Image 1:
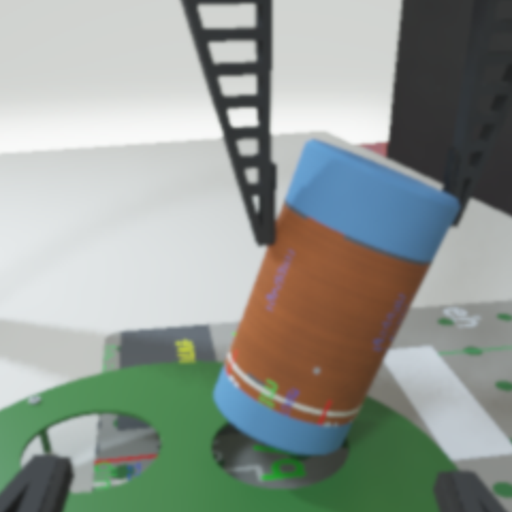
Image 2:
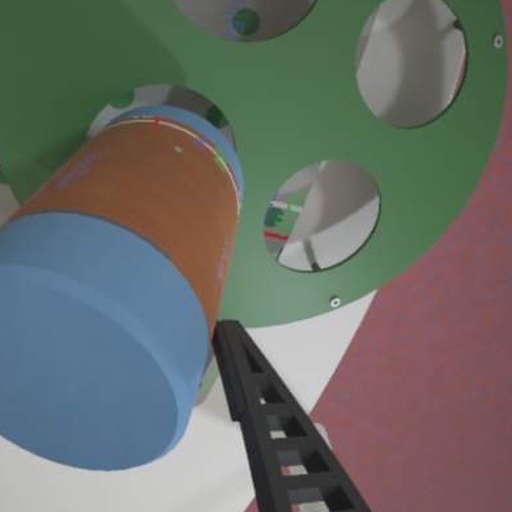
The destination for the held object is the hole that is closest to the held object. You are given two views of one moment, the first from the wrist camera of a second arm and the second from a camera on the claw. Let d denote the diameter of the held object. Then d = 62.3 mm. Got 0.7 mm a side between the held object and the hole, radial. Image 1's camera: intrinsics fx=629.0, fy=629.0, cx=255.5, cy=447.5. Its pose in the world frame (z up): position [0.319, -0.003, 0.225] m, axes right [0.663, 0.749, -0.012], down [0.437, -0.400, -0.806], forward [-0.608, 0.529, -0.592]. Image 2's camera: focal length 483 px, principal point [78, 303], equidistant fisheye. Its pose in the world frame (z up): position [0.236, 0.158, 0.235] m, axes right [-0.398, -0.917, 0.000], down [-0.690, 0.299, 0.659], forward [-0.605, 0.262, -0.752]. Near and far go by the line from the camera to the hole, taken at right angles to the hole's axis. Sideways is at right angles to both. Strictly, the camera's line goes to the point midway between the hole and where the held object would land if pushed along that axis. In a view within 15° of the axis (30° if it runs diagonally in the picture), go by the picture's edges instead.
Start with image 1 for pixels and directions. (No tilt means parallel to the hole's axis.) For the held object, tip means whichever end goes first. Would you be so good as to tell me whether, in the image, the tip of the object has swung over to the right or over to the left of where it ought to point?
It has swung 20° over to the left.
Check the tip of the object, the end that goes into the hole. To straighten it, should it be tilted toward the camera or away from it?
Away from it
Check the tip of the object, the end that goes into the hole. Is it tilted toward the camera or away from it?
Toward the camera
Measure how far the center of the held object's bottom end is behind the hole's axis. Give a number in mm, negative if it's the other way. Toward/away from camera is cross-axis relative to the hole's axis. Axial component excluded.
3.6
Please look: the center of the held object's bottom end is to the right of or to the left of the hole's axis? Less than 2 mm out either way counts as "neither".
neither
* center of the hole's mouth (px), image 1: [280, 444]
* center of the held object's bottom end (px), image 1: [278, 417]
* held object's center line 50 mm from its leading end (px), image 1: [320, 317]
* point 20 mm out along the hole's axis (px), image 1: [280, 408]
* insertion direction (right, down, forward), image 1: [0.01, 0.81, 0.59]
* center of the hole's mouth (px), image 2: [160, 158]
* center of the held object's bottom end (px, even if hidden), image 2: [164, 180]
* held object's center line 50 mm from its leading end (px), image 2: [127, 245]
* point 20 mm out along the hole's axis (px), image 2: [168, 180]
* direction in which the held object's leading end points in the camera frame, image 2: [0.37, -0.60, 0.71]
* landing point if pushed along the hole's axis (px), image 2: [159, 167]
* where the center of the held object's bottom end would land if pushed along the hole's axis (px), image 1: [277, 439]
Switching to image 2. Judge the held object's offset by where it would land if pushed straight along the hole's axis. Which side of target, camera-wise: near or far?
Far.
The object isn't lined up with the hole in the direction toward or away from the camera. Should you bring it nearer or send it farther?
Nearer
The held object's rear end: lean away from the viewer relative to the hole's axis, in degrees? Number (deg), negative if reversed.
-9
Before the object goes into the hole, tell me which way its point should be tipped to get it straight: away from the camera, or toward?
Toward
